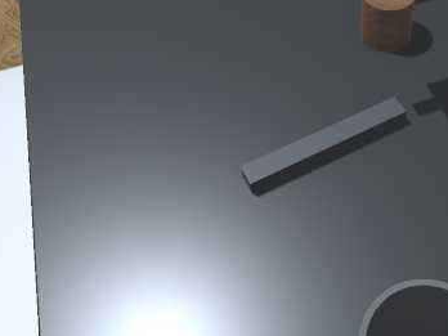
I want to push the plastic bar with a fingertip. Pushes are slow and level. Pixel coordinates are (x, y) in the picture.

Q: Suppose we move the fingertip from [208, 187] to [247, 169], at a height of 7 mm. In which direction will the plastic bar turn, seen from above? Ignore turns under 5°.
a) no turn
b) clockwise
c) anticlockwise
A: a
